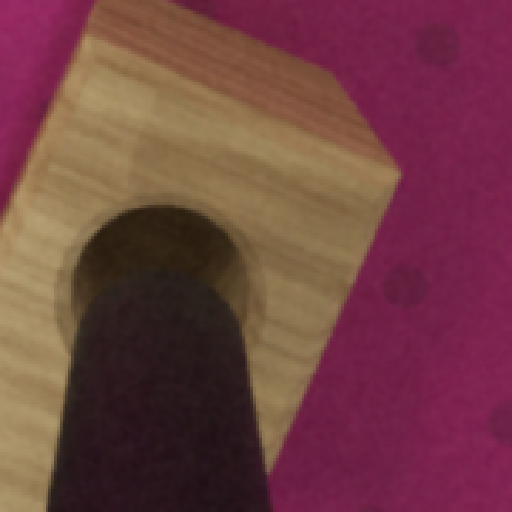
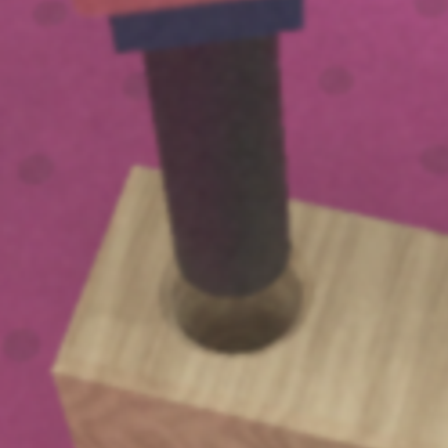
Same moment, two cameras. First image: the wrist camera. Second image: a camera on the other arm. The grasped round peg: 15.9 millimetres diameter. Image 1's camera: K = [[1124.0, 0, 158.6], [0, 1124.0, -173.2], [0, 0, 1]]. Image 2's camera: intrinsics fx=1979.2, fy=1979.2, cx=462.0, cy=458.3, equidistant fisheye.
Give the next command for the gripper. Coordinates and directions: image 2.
It's lined up and straight, so slide it straight in.
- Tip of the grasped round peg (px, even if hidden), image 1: (159, 346)
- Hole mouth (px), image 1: (160, 300)
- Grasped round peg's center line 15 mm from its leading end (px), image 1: (159, 433)
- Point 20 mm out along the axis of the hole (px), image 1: (160, 401)
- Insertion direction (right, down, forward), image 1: [0.00, 0.00, 1.00]
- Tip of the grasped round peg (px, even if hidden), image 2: (233, 255)
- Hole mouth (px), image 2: (236, 291)
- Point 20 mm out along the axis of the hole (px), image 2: (226, 212)
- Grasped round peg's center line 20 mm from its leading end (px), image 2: (224, 171)
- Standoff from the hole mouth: 9 mm
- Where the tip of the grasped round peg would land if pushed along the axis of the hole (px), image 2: (237, 292)
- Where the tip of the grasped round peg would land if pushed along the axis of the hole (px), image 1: (159, 302)
